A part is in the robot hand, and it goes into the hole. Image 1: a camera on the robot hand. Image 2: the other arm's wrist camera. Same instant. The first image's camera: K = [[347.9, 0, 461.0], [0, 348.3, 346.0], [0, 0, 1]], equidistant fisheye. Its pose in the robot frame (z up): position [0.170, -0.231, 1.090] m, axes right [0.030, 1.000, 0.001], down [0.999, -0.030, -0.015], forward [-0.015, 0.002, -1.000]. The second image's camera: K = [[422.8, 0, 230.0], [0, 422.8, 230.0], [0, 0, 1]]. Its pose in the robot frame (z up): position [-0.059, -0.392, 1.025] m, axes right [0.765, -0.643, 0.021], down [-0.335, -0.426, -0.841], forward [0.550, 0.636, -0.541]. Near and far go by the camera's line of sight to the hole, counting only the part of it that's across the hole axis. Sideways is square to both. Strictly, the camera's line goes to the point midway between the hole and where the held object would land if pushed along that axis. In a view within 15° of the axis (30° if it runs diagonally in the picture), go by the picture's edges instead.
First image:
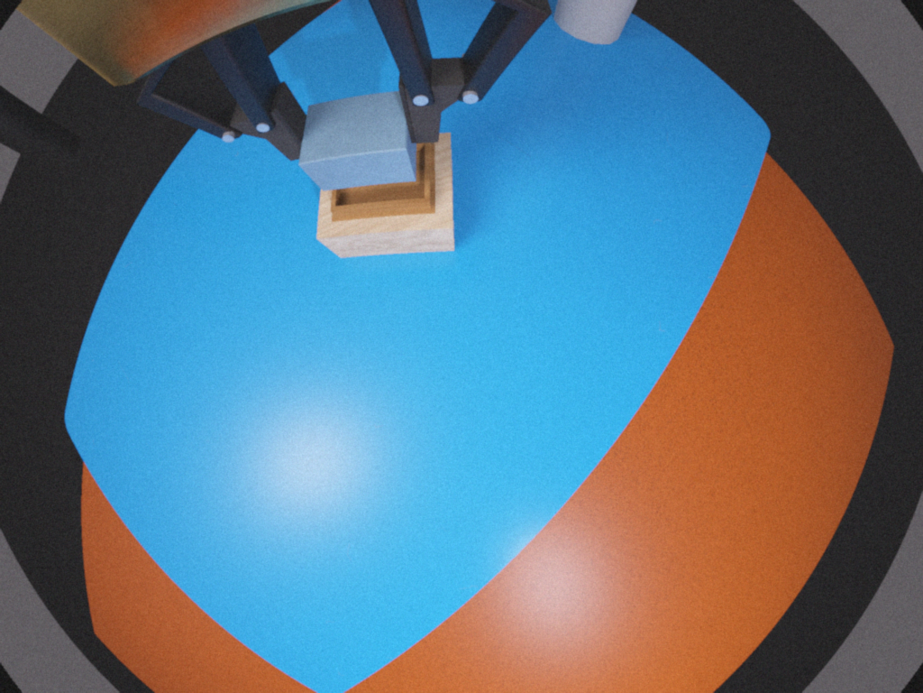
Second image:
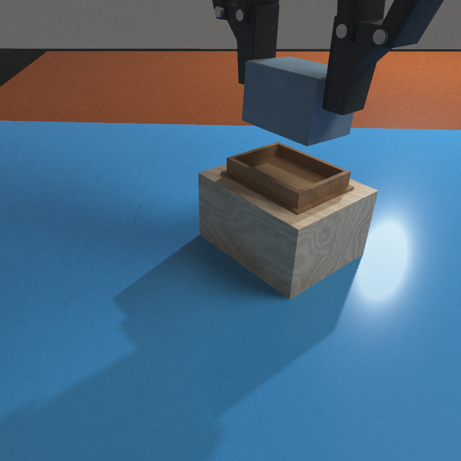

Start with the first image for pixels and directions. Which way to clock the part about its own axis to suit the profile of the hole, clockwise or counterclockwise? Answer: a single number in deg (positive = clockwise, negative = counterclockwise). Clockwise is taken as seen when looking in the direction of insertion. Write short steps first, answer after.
Across its lower end, its midline runs from (327, 163) to (415, 152)
Matched to the hole, that would run from (327, 163) to (415, 152)
So it's rolled about 0°
So: 0
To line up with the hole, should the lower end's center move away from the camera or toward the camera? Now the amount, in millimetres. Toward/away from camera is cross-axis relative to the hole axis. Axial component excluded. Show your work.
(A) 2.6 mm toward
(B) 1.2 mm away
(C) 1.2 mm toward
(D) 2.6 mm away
The first image: lower end at (369, 157), hole at (379, 173)
The second image: lower end at (294, 127), hole at (287, 164)
Let g be the gap along the axis, d the offset away from the first image's camera, and s the offset to the right in the first image
s ≈ -1.1 mm
In the first image it looks 8.5 mm out along the axis: 0.53 g + 0.85 d + 0.01 s = 8.5
In the second image it looks 16.8 mm out along the axis: 0.92 g - 0.38 d + 0.12 s = 16.8
Solving: g = 17.9 mm, d = -1.2 mm
So: B
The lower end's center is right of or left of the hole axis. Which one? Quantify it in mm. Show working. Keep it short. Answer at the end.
Lower end at (369, 157), hole at (379, 173)
Gap along the axis ≈ 17.9 mm
Pushed straight in, it lands at (378, 176)
Its miss has a component of 2.4 px left
Scale that way ≈ 2.1 px/mm
Offset = 2.4 / 2.1 = 1.1 mm
So: Left, 1.1 mm
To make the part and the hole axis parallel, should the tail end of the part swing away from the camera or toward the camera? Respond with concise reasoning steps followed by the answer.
Lower end at (369, 157)
20 mm back along its center line: (357, 133)
If it were straight, that would be at (358, 131)
The difference has a component of 1.3 px toward the camera
At about 1.87 px/mm, that's 1.3 / 1.87 = 0.7 mm
Its tail end leans asin(0.7 / 20) = 2° that way, so its lower end points away from the camera
So: Away
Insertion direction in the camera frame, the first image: [0.00, 0.02, 1.00]
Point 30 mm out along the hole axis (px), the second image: (293, 101)
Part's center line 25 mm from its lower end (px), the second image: (301, 70)
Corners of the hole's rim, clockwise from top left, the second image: (233, 158), (278, 144), (344, 171), (298, 190)
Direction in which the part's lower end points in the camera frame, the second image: [-0.05, 0.85, 0.52]
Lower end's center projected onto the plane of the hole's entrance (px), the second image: (290, 164)
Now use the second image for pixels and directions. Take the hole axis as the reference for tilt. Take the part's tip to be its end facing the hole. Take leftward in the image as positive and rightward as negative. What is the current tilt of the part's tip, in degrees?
2°
